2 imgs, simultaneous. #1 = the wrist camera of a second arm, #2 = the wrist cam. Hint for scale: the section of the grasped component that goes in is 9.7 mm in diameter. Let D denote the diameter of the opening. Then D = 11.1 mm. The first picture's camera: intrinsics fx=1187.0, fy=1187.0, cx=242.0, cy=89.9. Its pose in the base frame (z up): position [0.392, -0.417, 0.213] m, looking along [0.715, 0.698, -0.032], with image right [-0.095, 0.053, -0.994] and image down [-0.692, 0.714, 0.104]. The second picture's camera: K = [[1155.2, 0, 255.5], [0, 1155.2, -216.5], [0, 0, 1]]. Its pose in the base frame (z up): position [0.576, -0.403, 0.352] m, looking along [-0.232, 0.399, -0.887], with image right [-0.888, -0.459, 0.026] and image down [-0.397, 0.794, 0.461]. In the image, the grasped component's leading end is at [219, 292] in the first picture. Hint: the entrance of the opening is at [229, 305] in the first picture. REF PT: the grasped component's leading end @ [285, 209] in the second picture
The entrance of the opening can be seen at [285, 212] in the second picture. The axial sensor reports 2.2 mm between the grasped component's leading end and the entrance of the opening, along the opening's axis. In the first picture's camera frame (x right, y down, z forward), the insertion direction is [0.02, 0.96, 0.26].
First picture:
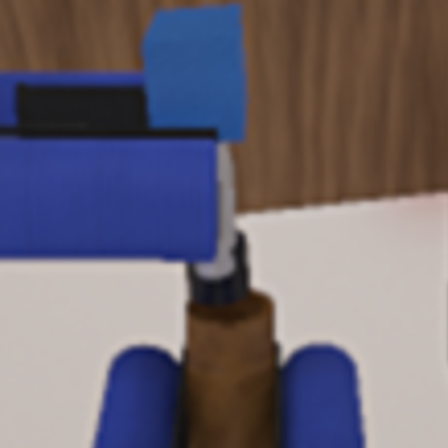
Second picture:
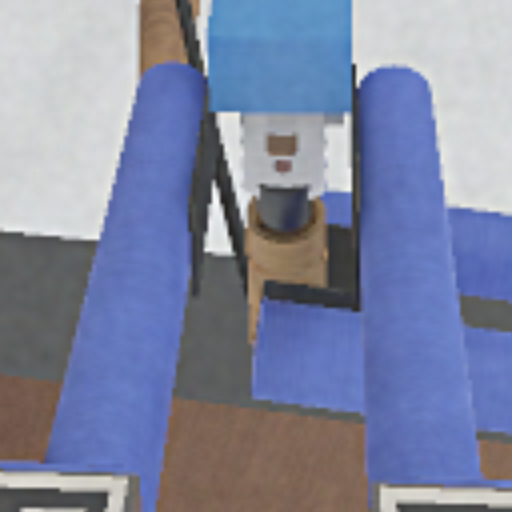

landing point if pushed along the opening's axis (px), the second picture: [285, 219]
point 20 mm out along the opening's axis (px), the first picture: [226, 179]
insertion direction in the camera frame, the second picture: [0.03, 0.92, 0.40]
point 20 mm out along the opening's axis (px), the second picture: [283, 118]
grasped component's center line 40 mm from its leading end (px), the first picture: [194, 32]
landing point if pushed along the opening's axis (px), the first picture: [220, 305]
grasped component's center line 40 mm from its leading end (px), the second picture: [280, 18]
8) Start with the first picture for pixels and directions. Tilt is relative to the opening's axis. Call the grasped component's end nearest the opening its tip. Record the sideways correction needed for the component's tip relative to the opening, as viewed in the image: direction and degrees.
Left, 4°
